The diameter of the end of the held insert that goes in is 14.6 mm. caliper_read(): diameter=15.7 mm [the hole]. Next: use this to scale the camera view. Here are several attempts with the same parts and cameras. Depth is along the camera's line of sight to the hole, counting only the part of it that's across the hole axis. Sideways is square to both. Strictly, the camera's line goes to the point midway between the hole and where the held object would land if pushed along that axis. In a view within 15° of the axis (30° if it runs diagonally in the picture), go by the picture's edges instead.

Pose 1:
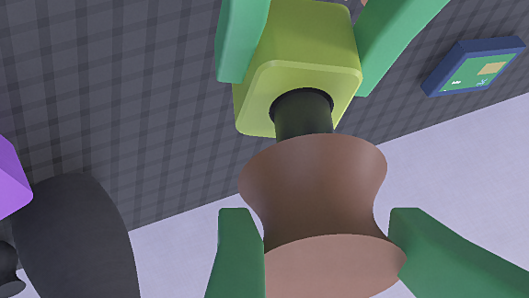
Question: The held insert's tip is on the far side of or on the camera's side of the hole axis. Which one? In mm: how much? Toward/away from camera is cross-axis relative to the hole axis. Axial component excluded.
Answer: 0.0 mm
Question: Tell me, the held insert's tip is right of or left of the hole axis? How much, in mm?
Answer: 0.0 mm
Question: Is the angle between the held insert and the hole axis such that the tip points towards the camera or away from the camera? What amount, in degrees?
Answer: 0.0 degrees
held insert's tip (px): (301, 109)
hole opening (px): (301, 109)

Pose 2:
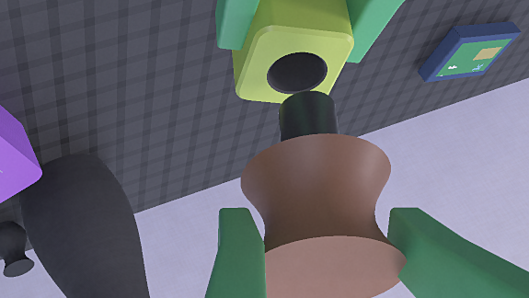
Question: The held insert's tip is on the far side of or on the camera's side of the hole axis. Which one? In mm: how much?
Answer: camera's side, 5.4 mm
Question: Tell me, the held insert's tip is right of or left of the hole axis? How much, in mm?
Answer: right, 1.2 mm
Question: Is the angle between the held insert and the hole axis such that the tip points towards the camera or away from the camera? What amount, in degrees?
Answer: towards, 0.5 degrees
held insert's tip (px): (306, 108)
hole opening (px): (296, 73)

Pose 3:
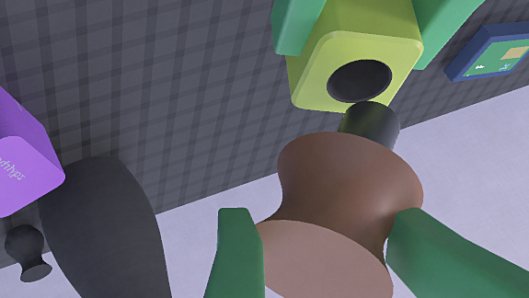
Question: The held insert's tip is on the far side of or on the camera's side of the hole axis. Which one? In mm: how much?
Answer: far side, 4.7 mm
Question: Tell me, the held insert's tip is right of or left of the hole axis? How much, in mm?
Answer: right, 1.4 mm
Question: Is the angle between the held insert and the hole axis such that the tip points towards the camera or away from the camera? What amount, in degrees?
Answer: away, 10.5 degrees
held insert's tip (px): (372, 120)
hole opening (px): (359, 82)

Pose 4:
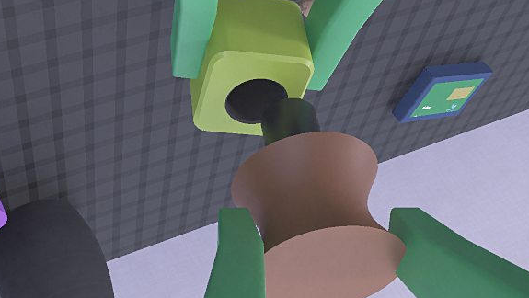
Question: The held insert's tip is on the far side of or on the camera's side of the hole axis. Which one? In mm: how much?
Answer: far side, 2.9 mm
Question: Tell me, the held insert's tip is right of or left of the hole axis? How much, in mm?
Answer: right, 7.4 mm
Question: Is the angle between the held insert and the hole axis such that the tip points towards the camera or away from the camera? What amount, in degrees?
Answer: towards, 0.6 degrees
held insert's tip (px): (287, 116)
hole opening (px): (256, 102)

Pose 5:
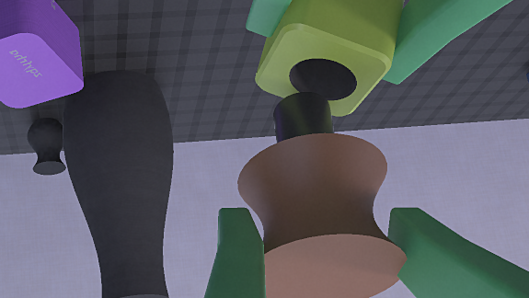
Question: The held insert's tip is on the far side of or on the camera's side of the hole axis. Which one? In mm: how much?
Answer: far side, 10.1 mm
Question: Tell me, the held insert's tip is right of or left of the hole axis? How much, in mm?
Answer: left, 3.4 mm
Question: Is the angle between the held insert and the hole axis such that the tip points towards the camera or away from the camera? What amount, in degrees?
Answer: away, 7.3 degrees
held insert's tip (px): (301, 109)
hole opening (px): (322, 80)

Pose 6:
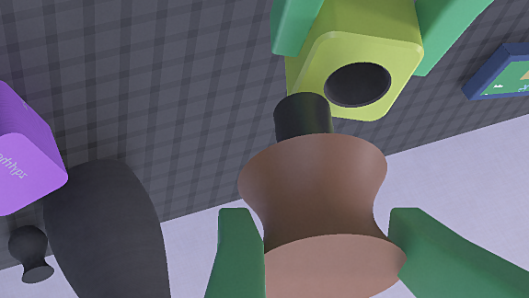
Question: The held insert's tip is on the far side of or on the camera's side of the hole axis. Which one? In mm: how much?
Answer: far side, 3.3 mm
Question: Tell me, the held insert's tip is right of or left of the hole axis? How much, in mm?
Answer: left, 14.5 mm
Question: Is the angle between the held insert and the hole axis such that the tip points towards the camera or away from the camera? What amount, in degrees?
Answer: towards, 1.2 degrees
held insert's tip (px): (301, 109)
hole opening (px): (357, 85)

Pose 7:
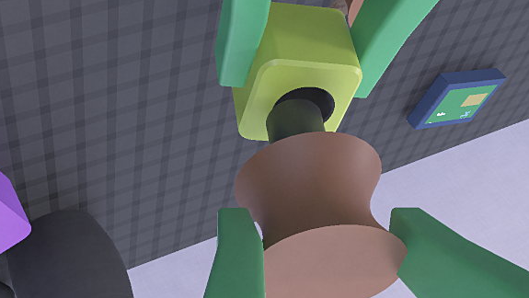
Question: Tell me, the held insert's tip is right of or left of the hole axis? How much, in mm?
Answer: left, 3.0 mm
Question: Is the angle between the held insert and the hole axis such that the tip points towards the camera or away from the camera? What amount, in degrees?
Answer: 0.0 degrees
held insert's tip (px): (293, 117)
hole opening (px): (303, 110)

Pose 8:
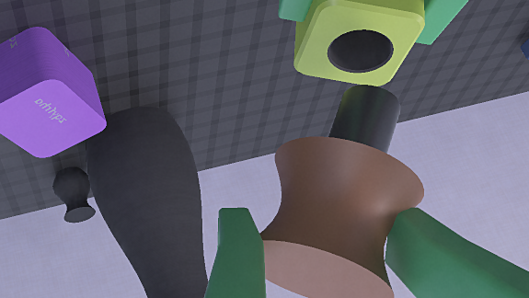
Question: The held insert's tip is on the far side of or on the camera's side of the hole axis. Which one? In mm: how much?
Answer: camera's side, 0.7 mm
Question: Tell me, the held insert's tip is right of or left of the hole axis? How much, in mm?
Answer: right, 3.0 mm
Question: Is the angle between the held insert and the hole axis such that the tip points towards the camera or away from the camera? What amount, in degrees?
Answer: towards, 3.9 degrees
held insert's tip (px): (371, 101)
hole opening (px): (360, 52)
